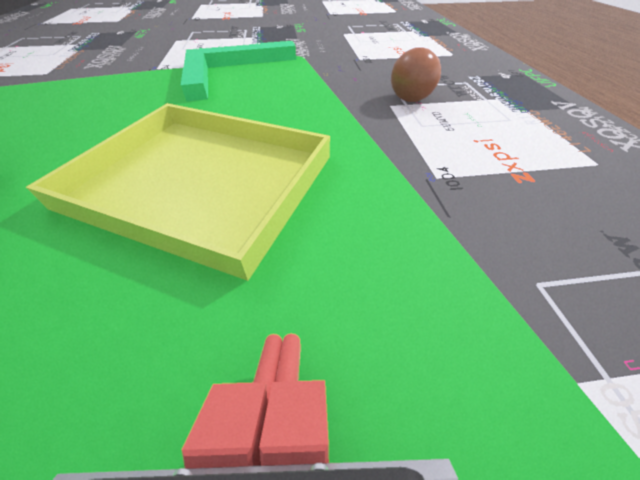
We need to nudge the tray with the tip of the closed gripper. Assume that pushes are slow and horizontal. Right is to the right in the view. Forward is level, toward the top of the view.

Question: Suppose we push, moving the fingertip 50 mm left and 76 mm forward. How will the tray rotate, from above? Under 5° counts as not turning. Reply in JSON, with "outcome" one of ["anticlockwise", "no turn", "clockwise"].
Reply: {"outcome": "no turn"}
